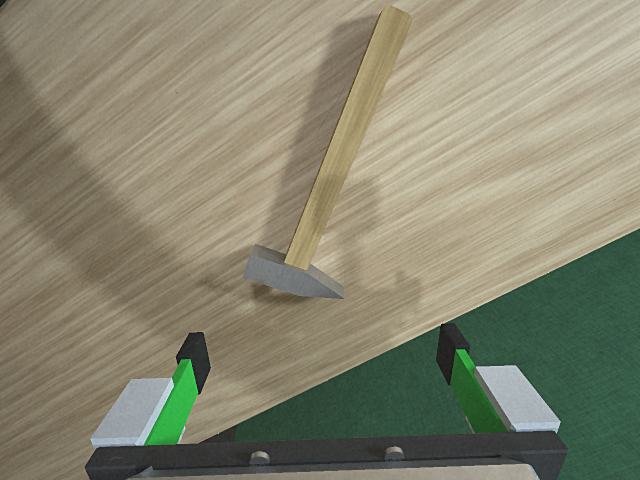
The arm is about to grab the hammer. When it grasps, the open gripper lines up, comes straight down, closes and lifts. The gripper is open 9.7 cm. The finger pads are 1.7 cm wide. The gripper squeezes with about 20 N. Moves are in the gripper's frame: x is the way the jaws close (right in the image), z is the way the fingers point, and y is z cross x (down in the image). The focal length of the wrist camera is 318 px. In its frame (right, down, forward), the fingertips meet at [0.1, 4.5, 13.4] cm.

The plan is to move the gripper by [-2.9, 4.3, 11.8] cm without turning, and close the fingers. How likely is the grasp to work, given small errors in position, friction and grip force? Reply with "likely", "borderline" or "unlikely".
borderline
